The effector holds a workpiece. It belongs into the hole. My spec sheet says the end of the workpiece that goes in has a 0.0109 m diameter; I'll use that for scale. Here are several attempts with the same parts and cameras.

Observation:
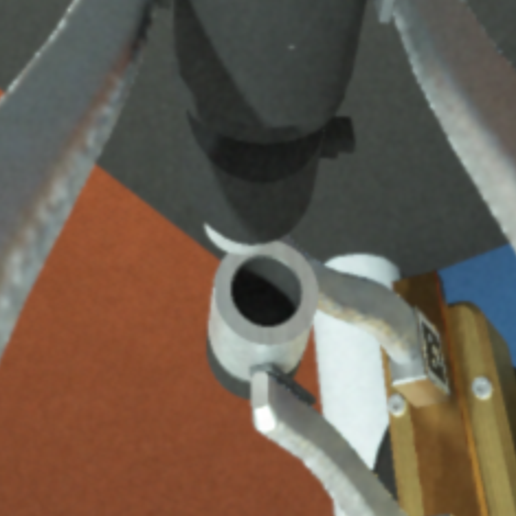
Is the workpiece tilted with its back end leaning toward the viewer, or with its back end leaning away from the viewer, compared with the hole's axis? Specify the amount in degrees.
away, 8.9°

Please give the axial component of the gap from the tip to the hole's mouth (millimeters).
25.7 mm

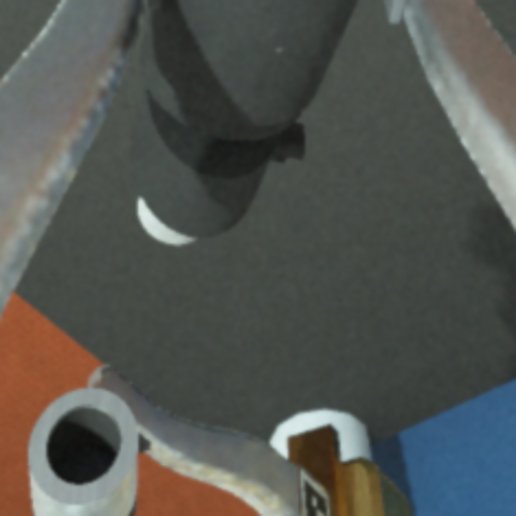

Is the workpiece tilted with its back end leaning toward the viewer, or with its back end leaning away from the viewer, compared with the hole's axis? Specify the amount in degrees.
toward, 1.9°

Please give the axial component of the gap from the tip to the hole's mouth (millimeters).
48.8 mm

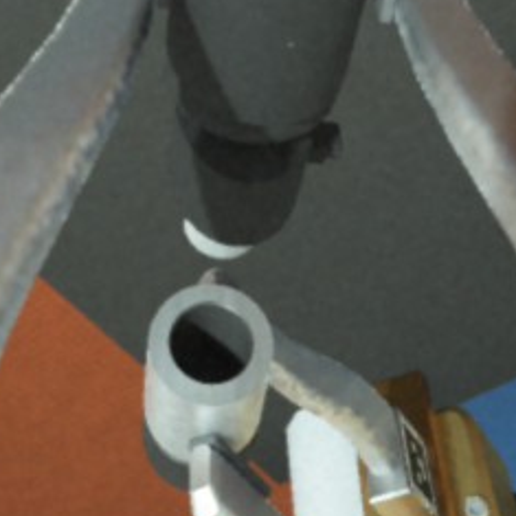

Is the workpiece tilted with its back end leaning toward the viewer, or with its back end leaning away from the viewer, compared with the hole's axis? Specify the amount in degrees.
away, 1.0°

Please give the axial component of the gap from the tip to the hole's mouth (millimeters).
13.2 mm

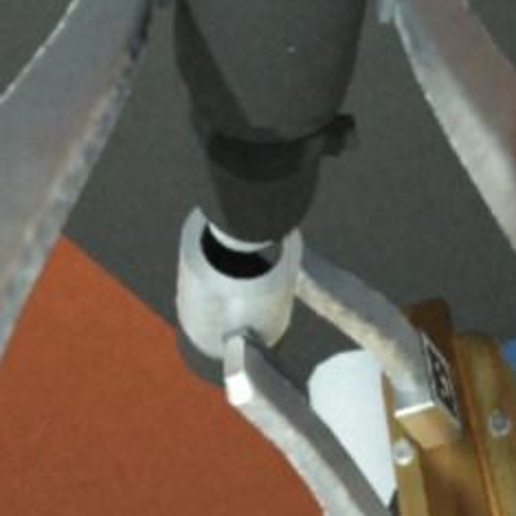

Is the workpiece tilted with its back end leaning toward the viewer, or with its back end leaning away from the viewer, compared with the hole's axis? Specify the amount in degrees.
away, 0.2°

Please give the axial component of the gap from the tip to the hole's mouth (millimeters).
3.0 mm

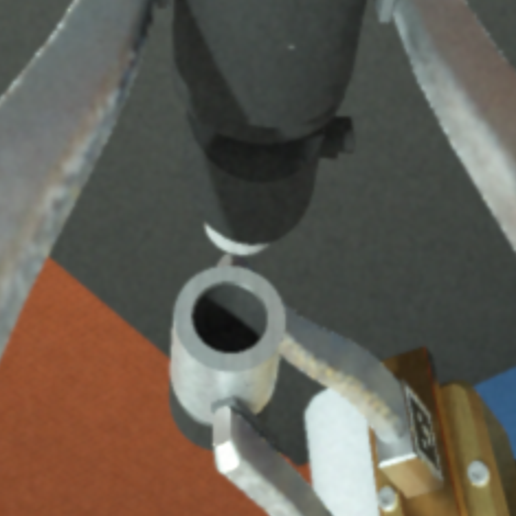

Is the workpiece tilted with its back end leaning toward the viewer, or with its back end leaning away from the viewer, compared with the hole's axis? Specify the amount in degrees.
0.0°

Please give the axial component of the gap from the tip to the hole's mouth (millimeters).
22.3 mm

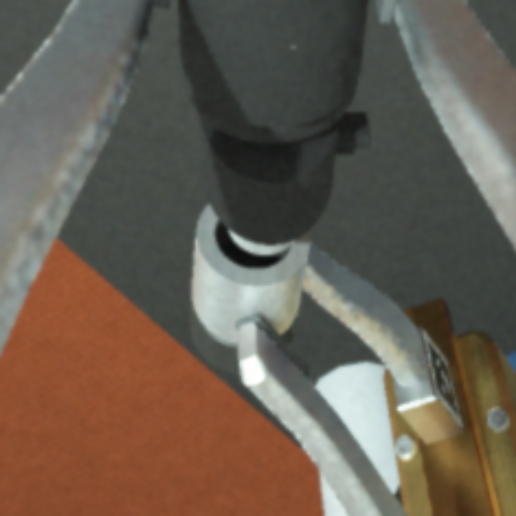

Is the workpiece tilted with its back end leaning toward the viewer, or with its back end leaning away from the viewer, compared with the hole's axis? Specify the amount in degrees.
toward, 0.6°

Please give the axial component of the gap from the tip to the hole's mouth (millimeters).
8.4 mm
